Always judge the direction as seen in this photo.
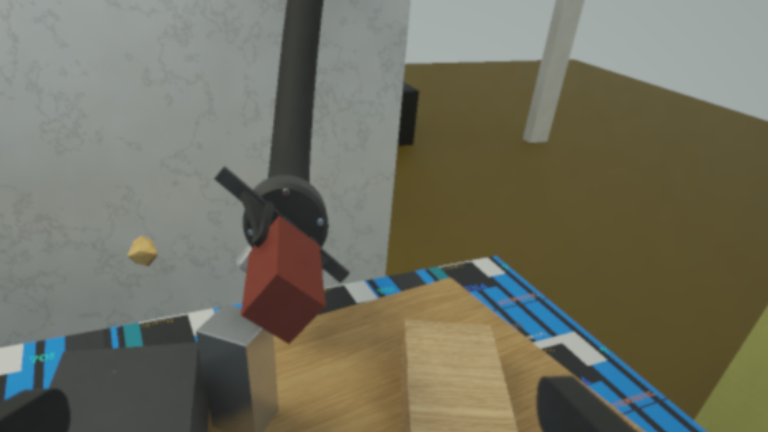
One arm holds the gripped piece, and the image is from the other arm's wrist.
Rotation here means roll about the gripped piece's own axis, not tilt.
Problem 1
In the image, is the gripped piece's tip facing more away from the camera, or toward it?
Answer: toward
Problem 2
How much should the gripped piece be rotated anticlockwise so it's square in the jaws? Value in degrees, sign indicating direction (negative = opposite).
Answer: -2.5
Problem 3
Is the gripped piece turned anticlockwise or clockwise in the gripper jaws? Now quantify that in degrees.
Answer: anticlockwise, 2.5°
